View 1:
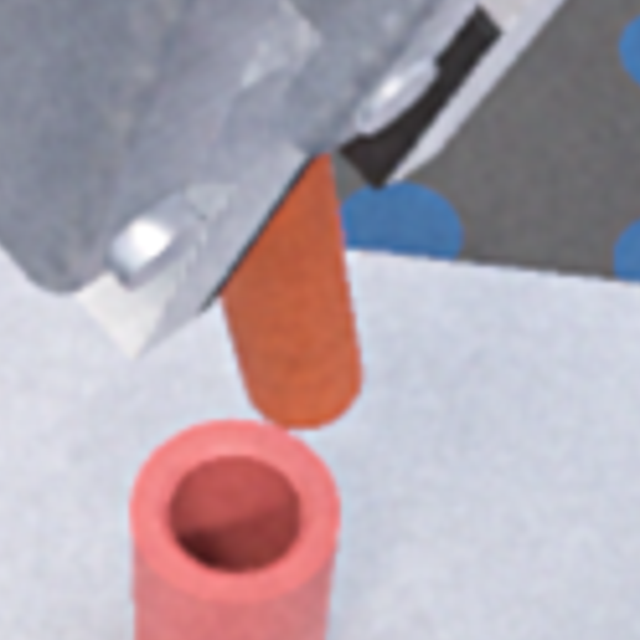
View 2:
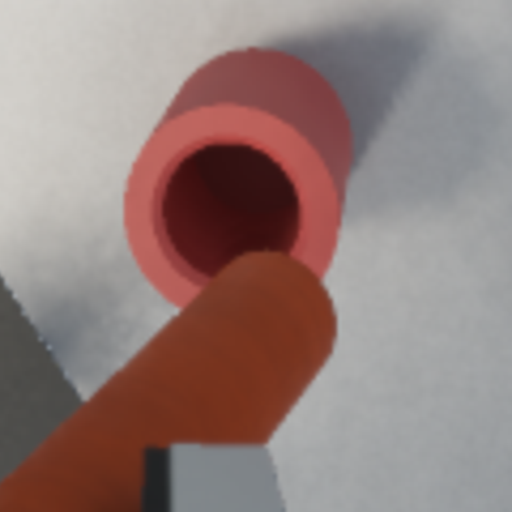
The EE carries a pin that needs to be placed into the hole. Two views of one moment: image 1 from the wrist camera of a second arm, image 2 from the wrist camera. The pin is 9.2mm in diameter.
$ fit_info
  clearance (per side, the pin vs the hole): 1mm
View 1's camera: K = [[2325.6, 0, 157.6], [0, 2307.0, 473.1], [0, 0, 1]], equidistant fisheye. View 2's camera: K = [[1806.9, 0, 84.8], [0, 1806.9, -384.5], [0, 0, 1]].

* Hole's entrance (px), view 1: [235, 508]
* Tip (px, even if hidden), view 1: [303, 378]
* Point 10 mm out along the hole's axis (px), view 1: [238, 447]
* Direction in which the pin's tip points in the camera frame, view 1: [0.14, 0.36, 0.92]
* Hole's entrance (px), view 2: [230, 215]
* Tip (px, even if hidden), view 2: [274, 315]
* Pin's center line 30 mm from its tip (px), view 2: [121, 489]
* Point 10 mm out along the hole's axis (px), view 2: [215, 253]
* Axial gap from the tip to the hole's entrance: 17 mm
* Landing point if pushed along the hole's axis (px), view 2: [292, 244]
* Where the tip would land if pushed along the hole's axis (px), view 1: [294, 485]
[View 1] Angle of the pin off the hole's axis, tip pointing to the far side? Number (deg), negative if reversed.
9
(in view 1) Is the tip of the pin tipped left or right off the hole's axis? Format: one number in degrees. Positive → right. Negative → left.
7
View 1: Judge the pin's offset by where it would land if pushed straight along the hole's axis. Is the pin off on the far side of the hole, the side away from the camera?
Yes
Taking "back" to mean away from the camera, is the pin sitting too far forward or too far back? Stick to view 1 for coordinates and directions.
too far back
